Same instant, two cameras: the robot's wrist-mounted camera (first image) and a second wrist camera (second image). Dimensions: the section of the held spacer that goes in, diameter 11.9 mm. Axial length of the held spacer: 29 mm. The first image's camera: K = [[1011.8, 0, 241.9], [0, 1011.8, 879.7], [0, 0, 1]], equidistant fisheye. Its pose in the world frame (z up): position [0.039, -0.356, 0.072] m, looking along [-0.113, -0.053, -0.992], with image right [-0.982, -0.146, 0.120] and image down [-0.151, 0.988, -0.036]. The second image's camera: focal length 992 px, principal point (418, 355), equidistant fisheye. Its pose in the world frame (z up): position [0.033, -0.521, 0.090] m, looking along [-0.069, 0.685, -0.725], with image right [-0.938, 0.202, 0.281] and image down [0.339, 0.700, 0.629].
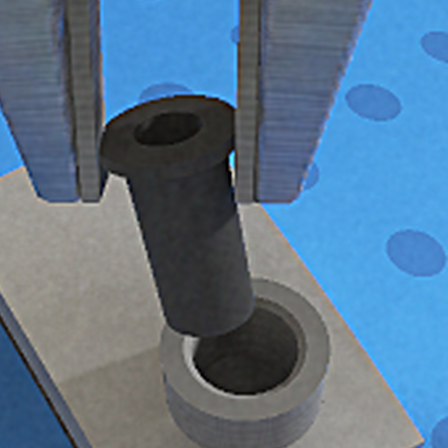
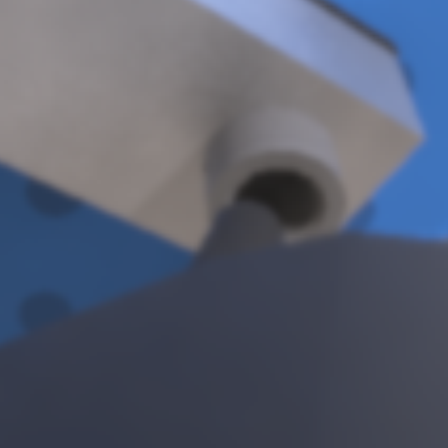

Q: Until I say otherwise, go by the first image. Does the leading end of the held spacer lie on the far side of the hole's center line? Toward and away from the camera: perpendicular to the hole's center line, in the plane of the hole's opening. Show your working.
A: The first image: tip at (209, 307), hole at (245, 346)
The second image: tip at (247, 234), hole at (276, 208)
Let g be the gap along the axis, d the offset away from the first image's camera, and s the offset to the right in the first image
s ≈ -4.6 mm
In the first image it looks 5.2 mm out along the axis: 0.48 g + 0.88 d + 0.03 s = 5.2
In the second image it looks 3.5 mm out along the axis: 0.61 g - 0.75 d - 0.26 s = 3.5
Solving: g = 6.7 mm, d = 2.4 mm
Final answer: Yes
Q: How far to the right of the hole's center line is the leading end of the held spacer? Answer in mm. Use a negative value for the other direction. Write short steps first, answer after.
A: Tip at (209, 307), hole at (245, 346)
Gap along the axis ≈ 6.7 mm
Pushed straight in, it lands at (210, 331)
Its miss has a component of 34.2 px left
Scale that way ≈ 7.43 px/mm
Offset = 34.2 / 7.43 = 4.6 mm
Final answer: -4.6
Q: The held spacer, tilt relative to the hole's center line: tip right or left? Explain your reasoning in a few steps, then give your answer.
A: Tip at (209, 307)
20 mm back along its center line: (181, 187)
If it were straight, that would be at (204, 221)
The difference has a component of 23.4 px left
At about 8.85 px/mm, that's 23.4 / 8.85 = 2.6 mm
Its tail end leans asin(2.6 / 20) = 7° that way, so its tip points right
Final answer: Right
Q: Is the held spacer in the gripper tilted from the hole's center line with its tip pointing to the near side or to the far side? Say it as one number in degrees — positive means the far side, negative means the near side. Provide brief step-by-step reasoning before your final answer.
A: Tip at (209, 307)
20 mm back along its center line: (181, 187)
If it were straight, that would be at (204, 221)
The difference has a component of 40.9 px to the far side
At about 6.59 px/mm, that's 40.9 / 6.59 = 6.2 mm
Its tail end leans asin(6.2 / 20) = 18° that way, so its tip points to the near side
Final answer: -18
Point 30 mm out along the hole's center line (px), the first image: (246, 221)
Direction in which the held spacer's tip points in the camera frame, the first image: [0.13, 0.28, 0.95]
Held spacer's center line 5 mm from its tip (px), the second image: (241, 248)
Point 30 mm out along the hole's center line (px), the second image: (296, 335)
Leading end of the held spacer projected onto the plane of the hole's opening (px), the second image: (244, 209)
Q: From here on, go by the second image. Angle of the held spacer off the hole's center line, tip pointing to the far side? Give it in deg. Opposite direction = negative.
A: 14
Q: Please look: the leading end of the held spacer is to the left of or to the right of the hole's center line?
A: Left
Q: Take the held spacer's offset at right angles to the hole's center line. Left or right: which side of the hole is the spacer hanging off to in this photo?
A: left
